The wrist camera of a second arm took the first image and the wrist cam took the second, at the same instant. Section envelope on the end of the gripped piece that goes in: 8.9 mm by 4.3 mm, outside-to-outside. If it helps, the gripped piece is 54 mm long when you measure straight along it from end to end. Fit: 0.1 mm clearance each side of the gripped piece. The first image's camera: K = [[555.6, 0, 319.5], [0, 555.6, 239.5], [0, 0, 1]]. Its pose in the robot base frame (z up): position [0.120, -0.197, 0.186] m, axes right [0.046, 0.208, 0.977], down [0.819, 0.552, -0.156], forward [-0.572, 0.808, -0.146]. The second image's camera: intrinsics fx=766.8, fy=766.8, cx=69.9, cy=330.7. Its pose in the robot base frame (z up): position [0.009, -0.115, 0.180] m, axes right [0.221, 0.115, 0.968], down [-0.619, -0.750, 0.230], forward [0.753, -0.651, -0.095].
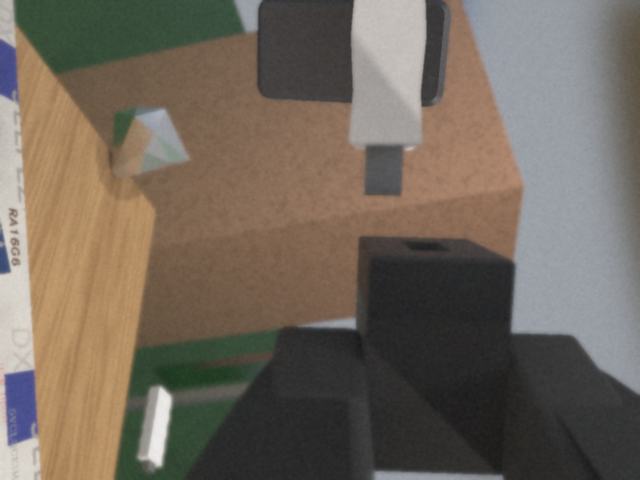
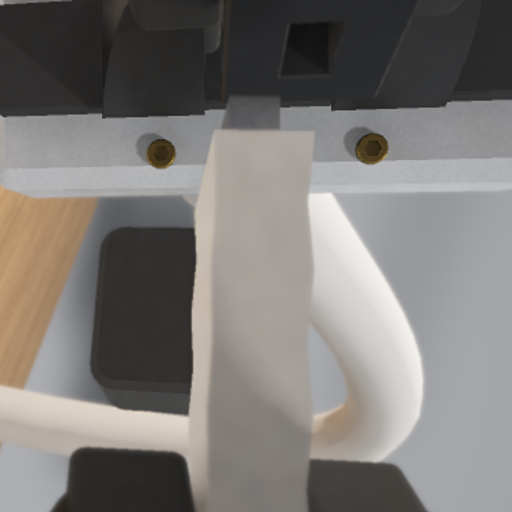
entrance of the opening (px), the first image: (425, 245)
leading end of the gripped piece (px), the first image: (382, 194)
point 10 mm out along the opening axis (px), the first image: (429, 163)
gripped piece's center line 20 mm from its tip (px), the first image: (387, 24)
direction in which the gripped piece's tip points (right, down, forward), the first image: [-0.02, 0.99, 0.13]
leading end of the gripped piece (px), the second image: (247, 116)
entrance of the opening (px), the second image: (310, 51)
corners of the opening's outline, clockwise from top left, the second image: (289, 24), (345, 21), (328, 75), (279, 77)
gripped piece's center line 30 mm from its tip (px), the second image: (240, 454)
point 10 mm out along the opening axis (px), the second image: (311, 156)
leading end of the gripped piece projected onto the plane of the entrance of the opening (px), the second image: (247, 53)
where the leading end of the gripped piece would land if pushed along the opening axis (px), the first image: (380, 244)
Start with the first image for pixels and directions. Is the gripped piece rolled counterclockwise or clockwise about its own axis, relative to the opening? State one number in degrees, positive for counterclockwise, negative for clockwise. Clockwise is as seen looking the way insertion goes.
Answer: -5
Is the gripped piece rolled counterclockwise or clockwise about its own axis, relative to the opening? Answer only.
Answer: clockwise
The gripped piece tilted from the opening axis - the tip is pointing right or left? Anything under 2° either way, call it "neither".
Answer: neither
